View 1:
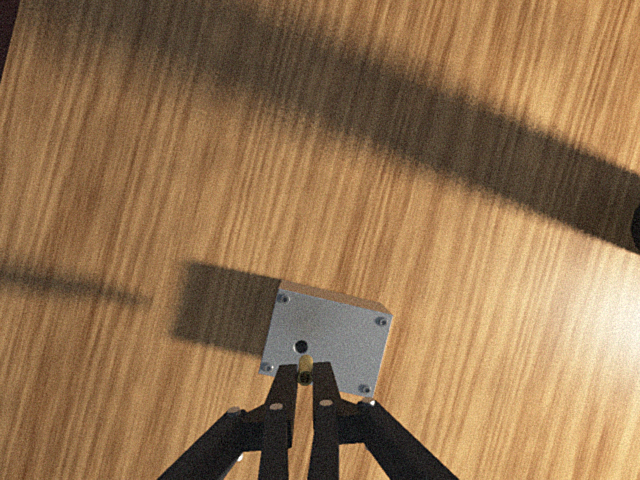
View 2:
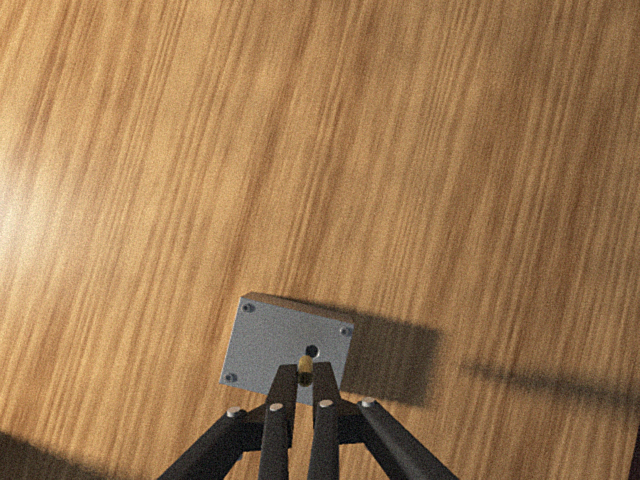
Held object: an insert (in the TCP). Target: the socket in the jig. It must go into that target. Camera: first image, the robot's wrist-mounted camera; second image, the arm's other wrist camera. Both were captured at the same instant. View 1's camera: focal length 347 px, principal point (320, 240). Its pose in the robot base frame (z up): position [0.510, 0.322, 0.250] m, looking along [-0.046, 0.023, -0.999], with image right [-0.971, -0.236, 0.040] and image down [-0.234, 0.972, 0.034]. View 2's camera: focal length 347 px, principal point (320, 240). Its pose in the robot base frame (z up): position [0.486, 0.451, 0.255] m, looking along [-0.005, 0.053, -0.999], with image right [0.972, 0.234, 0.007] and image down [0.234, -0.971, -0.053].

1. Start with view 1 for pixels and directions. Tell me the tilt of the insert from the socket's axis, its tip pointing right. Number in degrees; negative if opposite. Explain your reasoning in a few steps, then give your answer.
Tip at (305, 361)
20 mm back along its center line: (305, 375)
If it were straight, that would be at (305, 376)
The difference has a component of 0.7 px left
At about 2.02 px/mm, that's 0.7 / 2.02 = 0.3 mm
Its back end leans asin(0.3 / 20) = 1° that way, so its tip points right
=> +1
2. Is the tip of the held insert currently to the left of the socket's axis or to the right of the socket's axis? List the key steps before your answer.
Tip at (305, 361), socket at (301, 347)
Gap along the axis ≈ 22.6 mm
Pushed straight in, it lands at (305, 347)
Its miss has a component of 4.9 px right
Scale that way ≈ 1.62 px/mm
Offset = 4.9 / 1.62 = 3.0 mm
=> Right
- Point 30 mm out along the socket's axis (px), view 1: (300, 366)
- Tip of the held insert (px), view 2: (305, 362)
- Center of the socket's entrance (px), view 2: (312, 351)
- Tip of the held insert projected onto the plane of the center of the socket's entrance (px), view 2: (307, 351)
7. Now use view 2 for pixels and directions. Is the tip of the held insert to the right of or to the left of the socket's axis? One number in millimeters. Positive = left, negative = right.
+3.0
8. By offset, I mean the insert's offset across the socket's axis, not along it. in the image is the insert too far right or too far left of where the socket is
too far left
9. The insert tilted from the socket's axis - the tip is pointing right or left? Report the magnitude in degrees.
Left, 1 deg
